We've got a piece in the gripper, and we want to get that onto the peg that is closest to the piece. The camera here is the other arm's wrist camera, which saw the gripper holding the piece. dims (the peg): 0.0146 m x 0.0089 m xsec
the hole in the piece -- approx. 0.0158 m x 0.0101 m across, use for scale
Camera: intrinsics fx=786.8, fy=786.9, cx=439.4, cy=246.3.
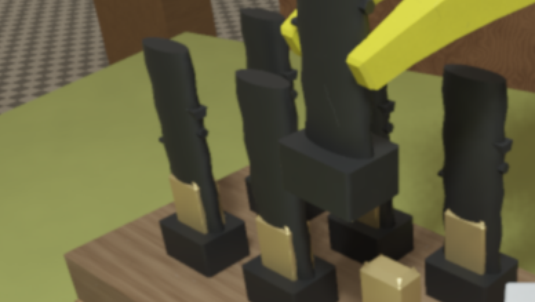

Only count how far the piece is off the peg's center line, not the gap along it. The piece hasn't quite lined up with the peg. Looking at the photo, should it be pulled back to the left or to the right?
It should be pulled back to the right.
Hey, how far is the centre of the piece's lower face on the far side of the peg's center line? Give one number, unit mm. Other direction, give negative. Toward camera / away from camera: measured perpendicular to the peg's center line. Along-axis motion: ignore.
1.4
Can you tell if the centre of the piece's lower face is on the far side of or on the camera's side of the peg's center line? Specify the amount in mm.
Far side, 1.4 mm
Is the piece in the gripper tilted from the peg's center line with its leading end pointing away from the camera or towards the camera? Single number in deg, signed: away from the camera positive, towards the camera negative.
1.8
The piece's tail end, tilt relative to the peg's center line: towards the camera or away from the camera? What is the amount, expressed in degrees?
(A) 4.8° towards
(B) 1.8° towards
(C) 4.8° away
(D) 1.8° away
B
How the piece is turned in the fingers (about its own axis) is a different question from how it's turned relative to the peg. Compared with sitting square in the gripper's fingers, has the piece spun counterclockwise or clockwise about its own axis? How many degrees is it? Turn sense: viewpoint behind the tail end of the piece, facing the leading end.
Counterclockwise, 9.2°
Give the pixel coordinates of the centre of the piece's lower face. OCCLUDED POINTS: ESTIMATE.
x=341, y=191
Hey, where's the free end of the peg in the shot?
x=389, y=266
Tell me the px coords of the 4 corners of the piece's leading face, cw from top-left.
x=280, y=189, x=333, y=162, x=401, y=193, x=350, y=224
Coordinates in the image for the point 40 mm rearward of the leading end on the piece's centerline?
x=333, y=38
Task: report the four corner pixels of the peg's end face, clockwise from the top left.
x=362, y=263, x=380, y=251, x=417, y=268, x=399, y=281
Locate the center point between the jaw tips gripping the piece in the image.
x=324, y=59
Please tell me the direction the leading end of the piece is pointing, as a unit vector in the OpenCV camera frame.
[-0.03, 0.81, 0.58]
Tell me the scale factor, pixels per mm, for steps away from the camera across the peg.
2.1
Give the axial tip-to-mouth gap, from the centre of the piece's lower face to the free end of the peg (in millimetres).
23.2 mm
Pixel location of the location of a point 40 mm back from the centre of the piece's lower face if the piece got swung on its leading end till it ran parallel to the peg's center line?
x=327, y=36
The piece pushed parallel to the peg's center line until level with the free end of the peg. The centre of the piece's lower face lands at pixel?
x=347, y=266
